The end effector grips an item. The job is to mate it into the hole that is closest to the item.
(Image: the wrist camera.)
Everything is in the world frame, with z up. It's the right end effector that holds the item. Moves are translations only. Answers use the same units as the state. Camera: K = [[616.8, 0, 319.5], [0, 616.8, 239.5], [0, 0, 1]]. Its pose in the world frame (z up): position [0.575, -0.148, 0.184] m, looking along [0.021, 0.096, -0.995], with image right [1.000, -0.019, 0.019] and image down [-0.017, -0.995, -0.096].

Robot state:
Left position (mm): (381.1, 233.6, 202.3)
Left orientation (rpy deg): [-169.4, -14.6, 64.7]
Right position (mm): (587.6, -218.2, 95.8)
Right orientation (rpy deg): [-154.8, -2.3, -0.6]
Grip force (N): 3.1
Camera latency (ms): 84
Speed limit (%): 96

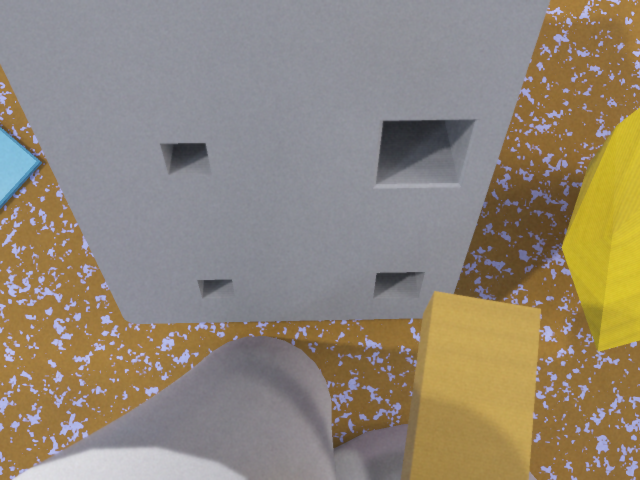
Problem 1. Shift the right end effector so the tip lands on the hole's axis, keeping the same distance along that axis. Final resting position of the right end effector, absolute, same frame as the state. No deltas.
(581.7, -214.9, 101.0)

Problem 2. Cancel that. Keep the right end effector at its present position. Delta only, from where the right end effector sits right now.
(0.0, 0.0, 0.0)
